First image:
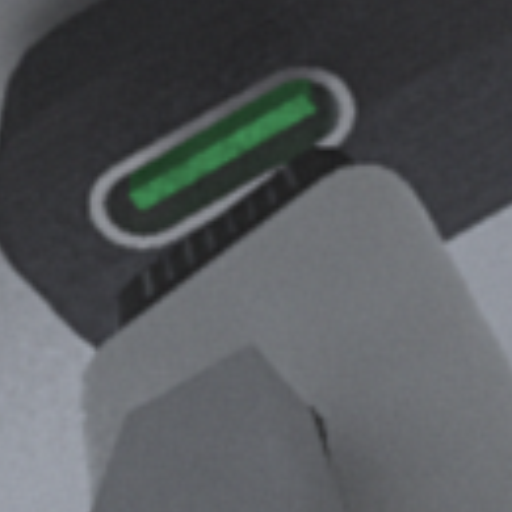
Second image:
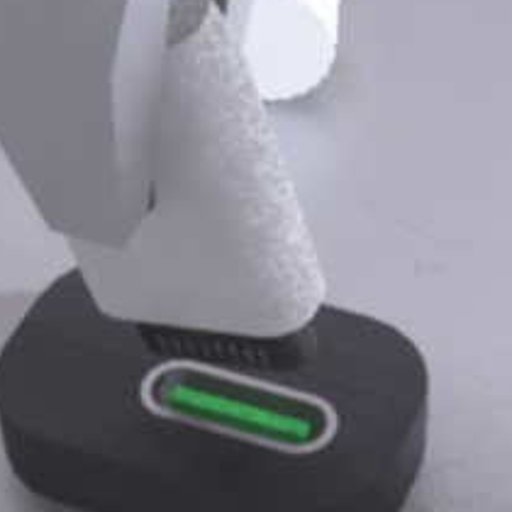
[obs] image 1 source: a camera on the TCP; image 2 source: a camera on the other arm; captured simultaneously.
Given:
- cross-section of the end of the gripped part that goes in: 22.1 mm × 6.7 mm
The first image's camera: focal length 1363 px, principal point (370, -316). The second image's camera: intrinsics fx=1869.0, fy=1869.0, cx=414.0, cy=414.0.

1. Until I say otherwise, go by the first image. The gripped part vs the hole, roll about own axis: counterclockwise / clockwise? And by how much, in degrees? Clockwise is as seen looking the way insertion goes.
0.0°

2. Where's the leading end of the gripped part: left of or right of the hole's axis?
Right

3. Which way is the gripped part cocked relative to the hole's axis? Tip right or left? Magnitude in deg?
7.4° left

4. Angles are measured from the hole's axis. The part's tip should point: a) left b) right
b

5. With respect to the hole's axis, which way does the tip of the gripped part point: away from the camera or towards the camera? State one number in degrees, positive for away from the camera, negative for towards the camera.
10.7

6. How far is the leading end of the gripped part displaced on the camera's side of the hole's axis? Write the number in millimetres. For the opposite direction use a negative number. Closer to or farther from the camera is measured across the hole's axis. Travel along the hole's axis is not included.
-0.1
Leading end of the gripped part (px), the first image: (238, 243)
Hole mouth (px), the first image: (222, 158)
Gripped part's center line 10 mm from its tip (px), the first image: (261, 319)
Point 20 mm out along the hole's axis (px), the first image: (232, 344)
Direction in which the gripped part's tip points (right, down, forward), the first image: [-0.26, -0.16, 0.95]
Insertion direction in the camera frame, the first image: [-0.14, -0.35, 0.93]
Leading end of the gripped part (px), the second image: (230, 343)
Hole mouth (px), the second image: (238, 406)
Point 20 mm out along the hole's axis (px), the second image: (229, 287)
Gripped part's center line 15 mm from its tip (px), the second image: (193, 254)
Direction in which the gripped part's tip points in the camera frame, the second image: [0.20, 0.64, 0.74]
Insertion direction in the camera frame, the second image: [-0.02, 0.67, 0.74]
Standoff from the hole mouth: 10.0 mm
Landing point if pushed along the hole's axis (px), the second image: (234, 401)
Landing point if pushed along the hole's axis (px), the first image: (232, 159)
